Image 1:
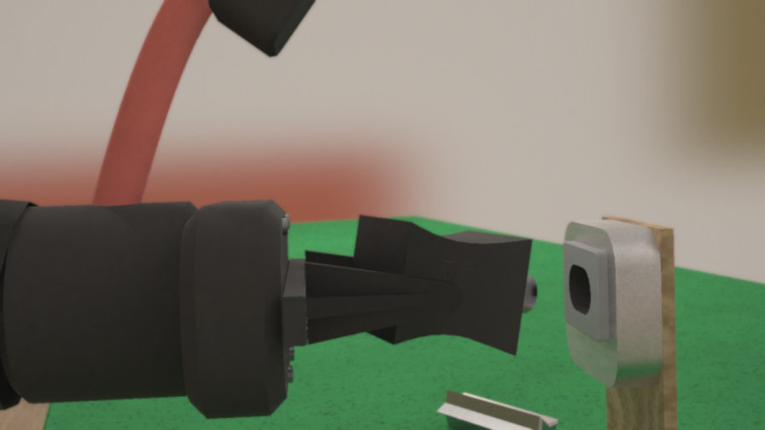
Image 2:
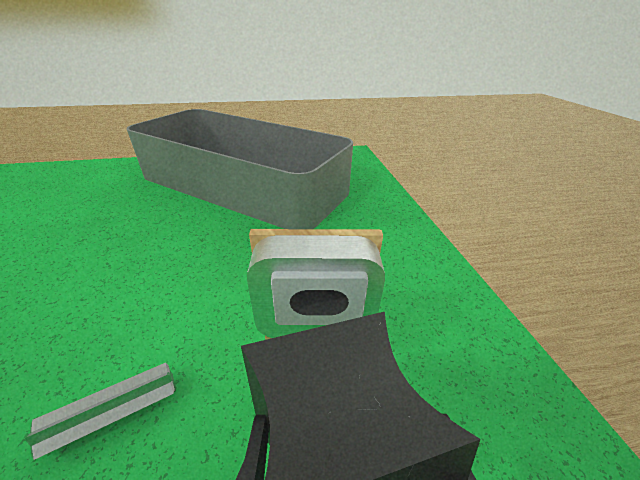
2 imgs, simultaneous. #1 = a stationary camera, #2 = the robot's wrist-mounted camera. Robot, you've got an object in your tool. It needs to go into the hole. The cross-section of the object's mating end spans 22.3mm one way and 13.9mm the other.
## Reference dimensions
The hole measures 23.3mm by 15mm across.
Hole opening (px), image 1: (579, 289)
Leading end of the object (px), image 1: (522, 292)
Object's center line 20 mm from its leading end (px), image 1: (467, 286)
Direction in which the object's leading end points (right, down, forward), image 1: [0.92, 0.13, 0.36]
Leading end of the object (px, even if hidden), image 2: (310, 343)
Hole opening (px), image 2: (319, 303)
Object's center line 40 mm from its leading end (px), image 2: (353, 466)
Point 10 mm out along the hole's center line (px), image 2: (319, 324)
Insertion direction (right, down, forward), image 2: [-0.01, -0.60, 0.80]
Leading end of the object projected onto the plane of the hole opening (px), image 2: (310, 304)
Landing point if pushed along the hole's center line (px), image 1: (576, 289)

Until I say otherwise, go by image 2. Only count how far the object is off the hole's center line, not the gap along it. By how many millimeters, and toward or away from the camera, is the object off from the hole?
0.7 mm away from the camera.

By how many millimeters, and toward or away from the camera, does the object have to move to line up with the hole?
0.7 mm toward the camera.

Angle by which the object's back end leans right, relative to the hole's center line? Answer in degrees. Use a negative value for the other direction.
+15.4

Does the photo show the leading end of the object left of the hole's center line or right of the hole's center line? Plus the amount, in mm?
Left, 3.4 mm

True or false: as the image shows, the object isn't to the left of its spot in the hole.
False

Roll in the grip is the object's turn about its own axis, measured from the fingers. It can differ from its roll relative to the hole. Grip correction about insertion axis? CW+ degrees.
+1.6°

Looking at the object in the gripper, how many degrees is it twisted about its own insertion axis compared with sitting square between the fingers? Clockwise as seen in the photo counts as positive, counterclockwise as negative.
-1.6°

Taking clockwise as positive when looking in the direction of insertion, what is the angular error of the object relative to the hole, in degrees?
-1.8°

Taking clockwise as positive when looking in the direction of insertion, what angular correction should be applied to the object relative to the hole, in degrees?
1.8°

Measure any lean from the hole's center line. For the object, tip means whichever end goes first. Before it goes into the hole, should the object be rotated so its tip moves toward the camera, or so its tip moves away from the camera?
It should be rotated so its tip moves toward the camera.

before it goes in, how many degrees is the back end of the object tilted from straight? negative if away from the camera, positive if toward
+11.6°

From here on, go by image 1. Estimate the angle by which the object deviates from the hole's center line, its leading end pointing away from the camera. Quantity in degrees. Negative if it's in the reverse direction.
+17.2

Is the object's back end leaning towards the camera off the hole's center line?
Yes

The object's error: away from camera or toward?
Away from the camera.

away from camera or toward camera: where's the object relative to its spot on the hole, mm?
away from camera, 3.4 mm
